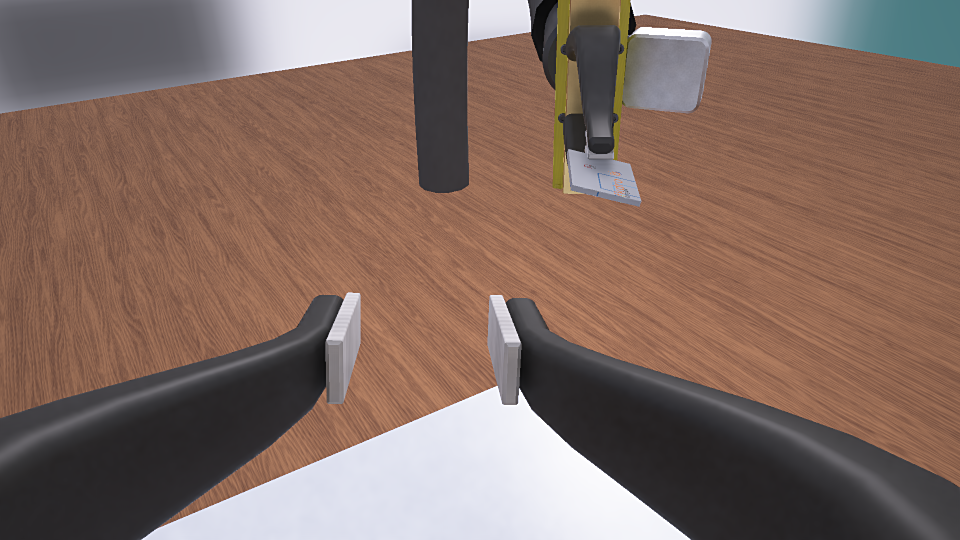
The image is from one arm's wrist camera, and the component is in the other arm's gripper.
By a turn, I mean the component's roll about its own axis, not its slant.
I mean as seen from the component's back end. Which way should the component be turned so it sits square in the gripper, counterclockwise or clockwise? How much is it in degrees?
Clockwise, 14.7°
